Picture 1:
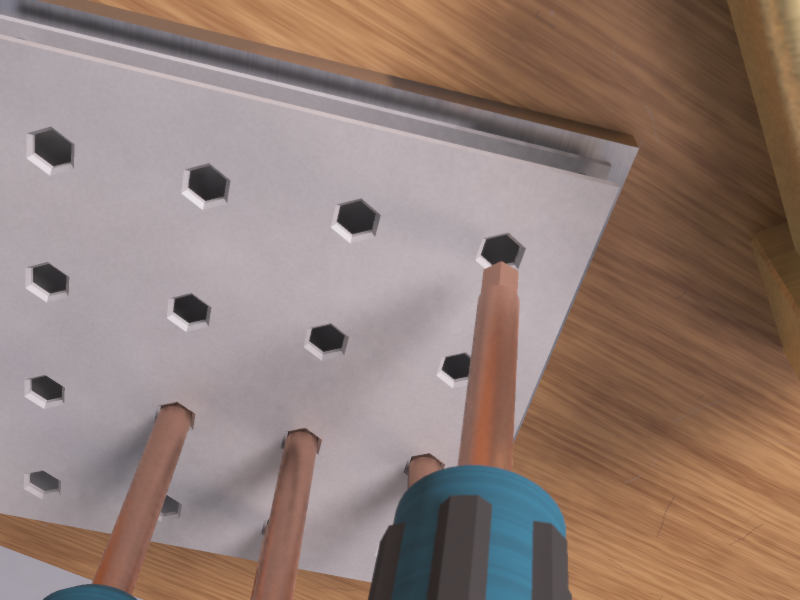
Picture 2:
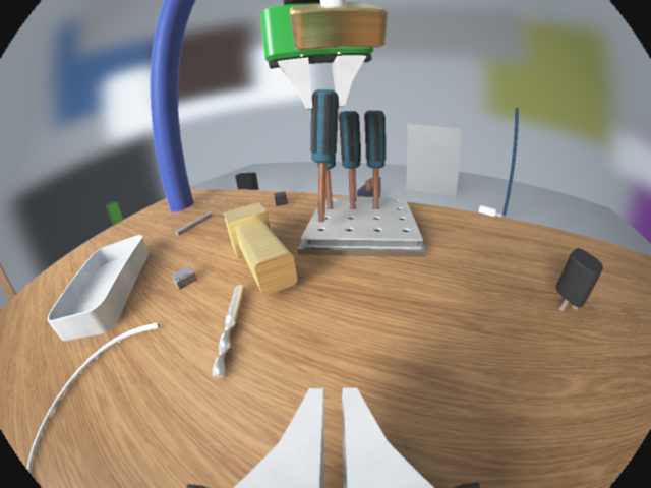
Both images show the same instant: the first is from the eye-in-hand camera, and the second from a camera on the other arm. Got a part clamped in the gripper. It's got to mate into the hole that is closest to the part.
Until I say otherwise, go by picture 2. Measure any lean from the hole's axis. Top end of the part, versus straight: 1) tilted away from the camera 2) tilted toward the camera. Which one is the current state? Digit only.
2
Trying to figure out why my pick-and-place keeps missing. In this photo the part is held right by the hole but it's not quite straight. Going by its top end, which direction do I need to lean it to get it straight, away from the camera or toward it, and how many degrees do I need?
Away from the camera, 2°
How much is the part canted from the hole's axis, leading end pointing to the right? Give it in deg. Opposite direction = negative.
-6
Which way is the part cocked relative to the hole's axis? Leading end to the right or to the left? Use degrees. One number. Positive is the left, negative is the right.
+6
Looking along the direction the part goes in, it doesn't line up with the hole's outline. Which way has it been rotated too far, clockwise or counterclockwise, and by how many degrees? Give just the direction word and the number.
counterclockwise 15
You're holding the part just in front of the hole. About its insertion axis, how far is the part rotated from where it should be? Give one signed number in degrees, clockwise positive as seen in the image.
-15°
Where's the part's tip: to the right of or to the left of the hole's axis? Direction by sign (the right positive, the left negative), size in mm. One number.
+1
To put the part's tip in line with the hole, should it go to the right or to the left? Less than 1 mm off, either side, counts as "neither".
neither
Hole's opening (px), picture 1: (500, 254)
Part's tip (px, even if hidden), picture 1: (500, 277)
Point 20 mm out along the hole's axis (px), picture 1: (506, 305)
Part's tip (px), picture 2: (321, 220)
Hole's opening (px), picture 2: (321, 228)
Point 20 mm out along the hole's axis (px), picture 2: (320, 212)
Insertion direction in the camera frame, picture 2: [0.07, 0.87, 0.49]
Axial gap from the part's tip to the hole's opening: 10 mm
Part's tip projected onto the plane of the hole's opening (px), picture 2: (322, 229)
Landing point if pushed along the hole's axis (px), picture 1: (498, 252)
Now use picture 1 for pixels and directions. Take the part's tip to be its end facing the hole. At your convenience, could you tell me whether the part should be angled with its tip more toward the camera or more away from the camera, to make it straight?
Toward
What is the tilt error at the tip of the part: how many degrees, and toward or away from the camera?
3° away from the camera
